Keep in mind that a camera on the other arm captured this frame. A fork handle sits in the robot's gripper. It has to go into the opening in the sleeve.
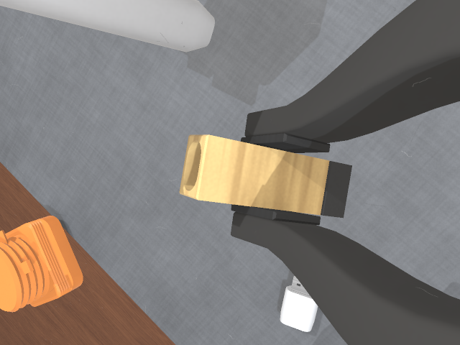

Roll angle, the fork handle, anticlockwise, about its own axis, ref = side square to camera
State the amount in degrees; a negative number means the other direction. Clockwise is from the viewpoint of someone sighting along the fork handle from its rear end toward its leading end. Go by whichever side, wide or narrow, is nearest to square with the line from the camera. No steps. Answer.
-6.8

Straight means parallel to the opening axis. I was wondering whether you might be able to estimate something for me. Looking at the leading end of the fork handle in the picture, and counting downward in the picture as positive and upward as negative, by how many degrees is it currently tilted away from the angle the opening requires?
-3.6°

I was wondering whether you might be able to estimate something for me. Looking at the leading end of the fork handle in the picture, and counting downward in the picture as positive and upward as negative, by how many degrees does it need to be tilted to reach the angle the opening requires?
+3.6°

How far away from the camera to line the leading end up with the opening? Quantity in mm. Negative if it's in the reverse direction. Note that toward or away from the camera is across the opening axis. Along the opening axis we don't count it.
2.0

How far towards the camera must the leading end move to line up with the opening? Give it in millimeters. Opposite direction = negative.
-2.0

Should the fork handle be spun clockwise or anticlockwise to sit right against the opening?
anticlockwise

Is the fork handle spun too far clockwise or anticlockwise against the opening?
clockwise
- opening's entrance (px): (192, 165)
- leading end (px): (208, 31)
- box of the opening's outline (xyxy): [183, 140, 201, 190]
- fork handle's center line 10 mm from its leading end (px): (163, 18)
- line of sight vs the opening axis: 66.3 deg
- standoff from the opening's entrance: 4.3 mm
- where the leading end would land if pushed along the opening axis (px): (226, 38)
